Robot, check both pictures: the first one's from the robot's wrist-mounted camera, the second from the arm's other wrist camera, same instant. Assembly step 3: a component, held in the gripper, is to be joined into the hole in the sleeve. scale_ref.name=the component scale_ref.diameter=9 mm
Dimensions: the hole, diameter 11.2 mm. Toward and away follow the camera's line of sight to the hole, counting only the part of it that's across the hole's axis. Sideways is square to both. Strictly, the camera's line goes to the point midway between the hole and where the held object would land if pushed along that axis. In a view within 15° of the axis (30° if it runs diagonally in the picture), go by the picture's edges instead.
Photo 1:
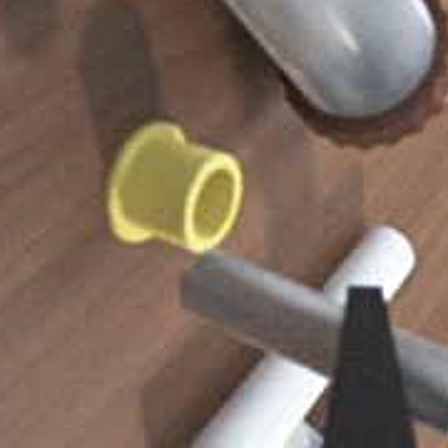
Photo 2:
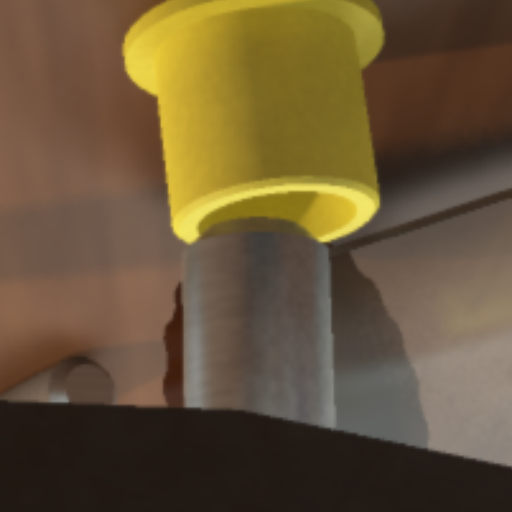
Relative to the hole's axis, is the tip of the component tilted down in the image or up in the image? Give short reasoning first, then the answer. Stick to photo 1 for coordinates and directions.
Tip at (192, 275)
30 mm back along its center line: (384, 364)
If it were straight, that would be at (381, 351)
The difference has a component of 11.9 px down in the image
At about 8.82 px/mm, that's 11.9 / 8.82 = 1.3 mm
Its back end leans asin(1.3 / 30) = 2° that way, so its tip points up in the image
Answer: Up
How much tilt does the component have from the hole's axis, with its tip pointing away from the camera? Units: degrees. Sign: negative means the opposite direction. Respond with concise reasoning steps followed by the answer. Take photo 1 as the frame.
If it were straight, the component would be seen about 58° from end-on
It's seen about 64° from end-on
Its back end leans 64 - 58 = 6° away from the camera, so its tip points towards the camera
Answer: -6
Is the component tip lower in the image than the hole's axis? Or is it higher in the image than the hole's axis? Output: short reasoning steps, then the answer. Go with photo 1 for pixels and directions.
Tip at (192, 275), hole at (214, 203)
Gap along the axis ≈ 4.8 mm
Pushed straight in, it lands at (166, 265)
Its miss has a component of 74.9 px down in the image
Scale that way ≈ 7.3 px/mm
Offset = 74.9 / 7.3 = 10.3 mm
Answer: Lower
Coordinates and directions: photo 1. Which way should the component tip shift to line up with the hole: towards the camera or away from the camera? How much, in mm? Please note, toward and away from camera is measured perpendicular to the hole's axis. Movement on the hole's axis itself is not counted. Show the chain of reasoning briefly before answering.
Photo 1: tip at (192, 275), hole at (214, 203)
Photo 2: tip at (255, 232), hole at (277, 220)
Let g be the gap along the axis, d the offset away from photo 1's camera, and s the offset downward in photo 1
s ≈ 10.3 mm
In photo 1 it looks 0.4 mm out along the axis: 0.85 g + 0.53 d - 0.02 s = 0.4
In photo 2 it looks -1.5 mm across the axis (right is positive): -0.77 d - 0.64 s = -1.5
Solving: g = 4.8 mm, d = -6.6 mm
Answer: Away, 6.6 mm
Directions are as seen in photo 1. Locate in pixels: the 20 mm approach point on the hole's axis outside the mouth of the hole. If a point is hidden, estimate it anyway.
(326, 241)
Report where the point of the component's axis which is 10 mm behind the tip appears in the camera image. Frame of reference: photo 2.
(259, 390)
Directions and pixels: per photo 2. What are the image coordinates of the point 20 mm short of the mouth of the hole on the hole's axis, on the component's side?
(314, 504)
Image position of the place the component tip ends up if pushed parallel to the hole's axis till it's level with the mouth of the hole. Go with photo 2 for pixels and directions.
(245, 160)
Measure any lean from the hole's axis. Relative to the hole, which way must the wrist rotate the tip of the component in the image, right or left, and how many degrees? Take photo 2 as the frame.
Left, 6 degrees
